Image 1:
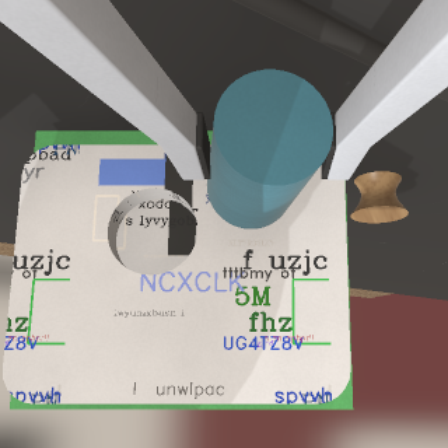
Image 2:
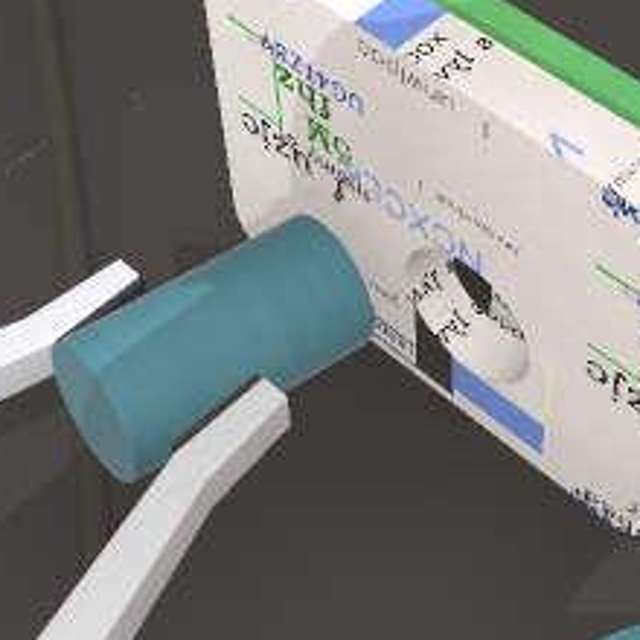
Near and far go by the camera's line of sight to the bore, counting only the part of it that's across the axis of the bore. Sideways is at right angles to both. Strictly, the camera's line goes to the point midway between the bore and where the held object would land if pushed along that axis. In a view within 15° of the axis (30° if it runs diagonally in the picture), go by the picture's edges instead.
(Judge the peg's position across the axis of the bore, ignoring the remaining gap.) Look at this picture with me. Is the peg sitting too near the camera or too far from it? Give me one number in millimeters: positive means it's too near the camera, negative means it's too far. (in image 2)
-27 mm

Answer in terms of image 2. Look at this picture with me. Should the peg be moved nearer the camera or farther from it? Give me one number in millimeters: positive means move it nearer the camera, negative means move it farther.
+27 mm

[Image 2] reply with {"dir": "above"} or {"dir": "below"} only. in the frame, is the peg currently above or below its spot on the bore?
{"dir": "above"}

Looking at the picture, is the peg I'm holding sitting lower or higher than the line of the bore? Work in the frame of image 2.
higher

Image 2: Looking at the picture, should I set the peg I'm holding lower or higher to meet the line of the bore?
lower

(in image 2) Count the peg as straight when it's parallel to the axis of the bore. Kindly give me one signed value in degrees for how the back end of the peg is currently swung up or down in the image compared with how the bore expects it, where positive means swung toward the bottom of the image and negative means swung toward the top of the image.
-9.3°

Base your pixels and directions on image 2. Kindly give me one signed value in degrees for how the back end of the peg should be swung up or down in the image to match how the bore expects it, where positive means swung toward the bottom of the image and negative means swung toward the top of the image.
+9.3°

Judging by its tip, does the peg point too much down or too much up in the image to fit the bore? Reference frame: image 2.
down
